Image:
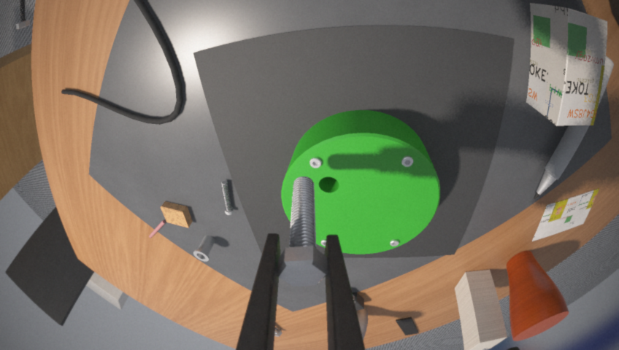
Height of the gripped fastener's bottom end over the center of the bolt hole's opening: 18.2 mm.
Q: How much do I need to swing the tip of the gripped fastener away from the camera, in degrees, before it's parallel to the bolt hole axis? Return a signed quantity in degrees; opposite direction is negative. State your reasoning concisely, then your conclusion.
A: Tip at (303, 184)
30 mm back along its center line: (302, 233)
If it were straight, that would be at (291, 233)
The difference has a component of 1.7 px towards the camera
At about 1.65 px/mm, that's 1.7 / 1.65 = 1.0 mm
Its rear end leans asin(1.0 / 30) = 2° that way, so its tip points away from the camera
So: -2
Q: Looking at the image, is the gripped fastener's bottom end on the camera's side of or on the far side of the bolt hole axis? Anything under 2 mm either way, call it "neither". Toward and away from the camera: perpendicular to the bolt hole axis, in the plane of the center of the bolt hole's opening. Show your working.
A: Tip at (303, 184), bolt hole at (328, 184)
Gap along the axis ≈ 18.2 mm
Pushed straight in, it lands at (309, 162)
Its miss has a component of 18.5 px towards the camera
Scale that way ≈ 1.49 px/mm
Offset = 18.5 / 1.49 = 12.4 mm
So: camera's side
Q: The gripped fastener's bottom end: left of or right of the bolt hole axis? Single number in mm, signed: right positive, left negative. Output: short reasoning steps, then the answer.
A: Tip at (303, 184), bolt hole at (328, 184)
Gap along the axis ≈ 18.2 mm
Pushed straight in, it lands at (309, 162)
Its miss has a component of 23.3 px left
Scale that way ≈ 1.86 px/mm
Offset = 23.3 / 1.86 = 12.5 mm
So: -12.5
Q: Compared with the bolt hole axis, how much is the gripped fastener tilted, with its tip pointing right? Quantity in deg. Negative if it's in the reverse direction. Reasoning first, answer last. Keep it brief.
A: Tip at (303, 184)
30 mm back along its center line: (302, 233)
If it were straight, that would be at (291, 233)
The difference has a component of 11.4 px right
At about 2.64 px/mm, that's 11.4 / 2.64 = 4.3 mm
Its rear end leans asin(4.3 / 30) = 8° that way, so its tip points left
So: -8
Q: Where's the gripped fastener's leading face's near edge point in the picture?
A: (304, 176)
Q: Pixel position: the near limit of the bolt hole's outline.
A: (330, 177)
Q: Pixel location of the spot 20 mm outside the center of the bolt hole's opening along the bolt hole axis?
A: (325, 210)
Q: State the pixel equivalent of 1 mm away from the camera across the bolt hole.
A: 1.4
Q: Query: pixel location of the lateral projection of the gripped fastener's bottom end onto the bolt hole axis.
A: (325, 207)
